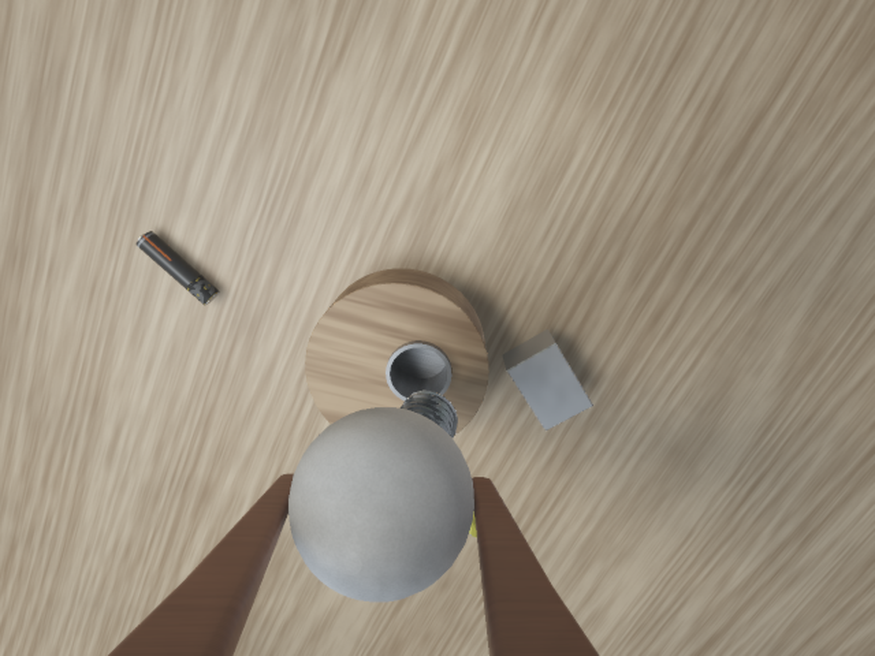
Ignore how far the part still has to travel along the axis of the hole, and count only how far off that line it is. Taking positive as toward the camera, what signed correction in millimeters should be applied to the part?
+6.6 mm
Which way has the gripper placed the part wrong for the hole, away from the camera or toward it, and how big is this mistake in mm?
Away from the camera, 6.6 mm.
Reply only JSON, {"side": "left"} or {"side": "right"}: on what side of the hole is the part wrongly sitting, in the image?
{"side": "right"}
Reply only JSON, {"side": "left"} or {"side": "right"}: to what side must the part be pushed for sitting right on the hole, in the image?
{"side": "left"}
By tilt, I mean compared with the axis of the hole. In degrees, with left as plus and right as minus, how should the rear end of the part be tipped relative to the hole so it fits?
-12°
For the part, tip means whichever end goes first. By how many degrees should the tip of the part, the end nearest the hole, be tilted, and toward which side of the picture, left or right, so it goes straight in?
12° to the left
